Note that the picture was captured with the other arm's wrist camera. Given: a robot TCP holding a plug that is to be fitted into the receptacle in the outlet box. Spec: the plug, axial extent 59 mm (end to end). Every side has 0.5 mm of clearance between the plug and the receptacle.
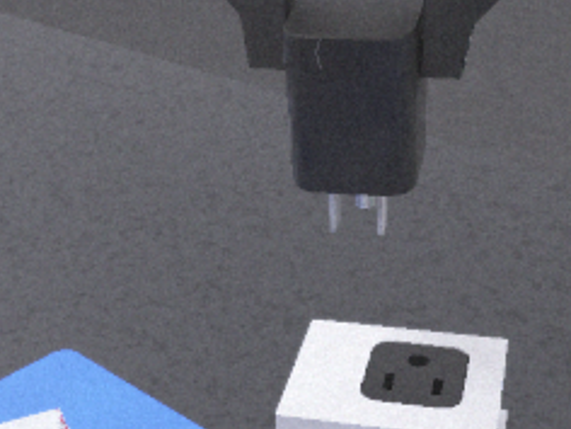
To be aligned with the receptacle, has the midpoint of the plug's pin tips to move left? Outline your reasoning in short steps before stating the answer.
Lower end at (361, 217), receptacle at (415, 373)
Gap along the axis ≈ 29.1 mm
Pushed straight in, it lands at (360, 308)
Its miss has a component of 57.2 px left
Scale that way ≈ 3.65 px/mm
Offset = 57.2 / 3.65 = 15.7 mm
Final answer: No
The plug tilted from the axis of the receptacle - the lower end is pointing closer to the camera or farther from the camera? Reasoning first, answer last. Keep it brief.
If it were straight, the plug would be seen about 63° from end-on
It's seen about 57° from end-on
Its top leans 63 - 57 = 6° closer to the camera, so its lower end points farther from the camera
Final answer: Farther
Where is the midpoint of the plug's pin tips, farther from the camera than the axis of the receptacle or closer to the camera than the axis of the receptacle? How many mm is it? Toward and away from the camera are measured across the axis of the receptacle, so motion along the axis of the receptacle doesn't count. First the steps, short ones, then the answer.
Lower end at (361, 217), receptacle at (415, 373)
Gap along the axis ≈ 29.1 mm
Pushed straight in, it lands at (360, 308)
Its miss has a component of 63.1 px farther from the camera
Scale that way ≈ 1.98 px/mm
Offset = 63.1 / 1.98 = 31.9 mm
Final answer: Farther, 31.9 mm
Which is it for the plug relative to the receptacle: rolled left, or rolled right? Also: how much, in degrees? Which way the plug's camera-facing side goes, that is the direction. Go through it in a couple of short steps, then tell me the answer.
Across its lower end, its midline runs from (336, 215) to (387, 218)
Matched to the receptacle, that would run from (336, 215) to (387, 218)
So it's rolled about 0°
Final answer: 0°
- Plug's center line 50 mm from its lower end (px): (357, 45)
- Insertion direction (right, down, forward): [0.04, 0.83, 0.56]
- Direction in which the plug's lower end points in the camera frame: [0.09, 0.76, 0.65]
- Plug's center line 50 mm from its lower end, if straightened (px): (364, 36)
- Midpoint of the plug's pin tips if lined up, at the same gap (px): (420, 276)
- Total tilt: 7°
